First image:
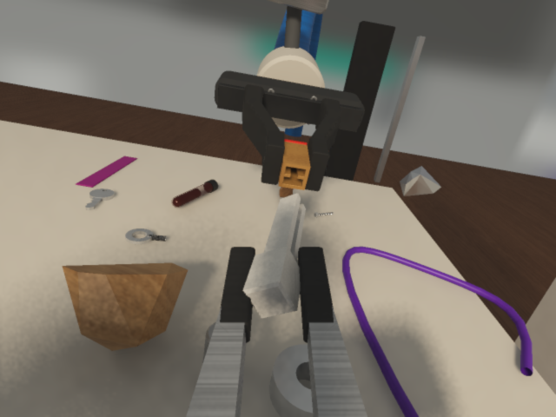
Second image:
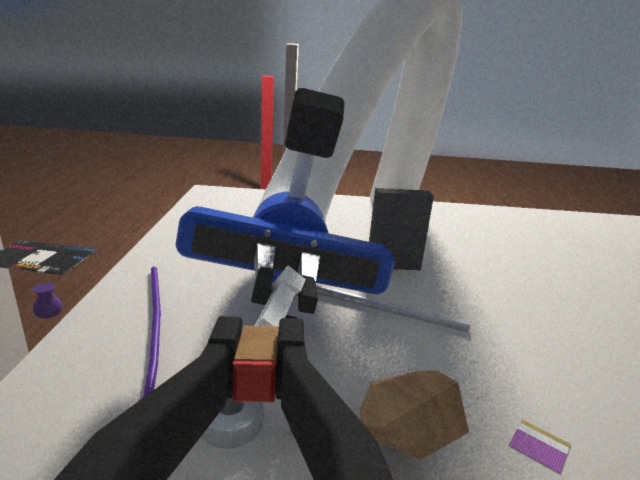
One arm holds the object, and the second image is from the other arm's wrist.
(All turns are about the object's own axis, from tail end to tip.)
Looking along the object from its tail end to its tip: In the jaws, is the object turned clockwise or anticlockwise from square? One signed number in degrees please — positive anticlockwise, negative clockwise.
26

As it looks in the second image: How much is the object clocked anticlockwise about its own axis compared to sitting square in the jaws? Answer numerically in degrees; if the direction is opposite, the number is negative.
-26

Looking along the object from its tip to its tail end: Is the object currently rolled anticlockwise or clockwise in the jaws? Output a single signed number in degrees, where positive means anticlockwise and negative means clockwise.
-26
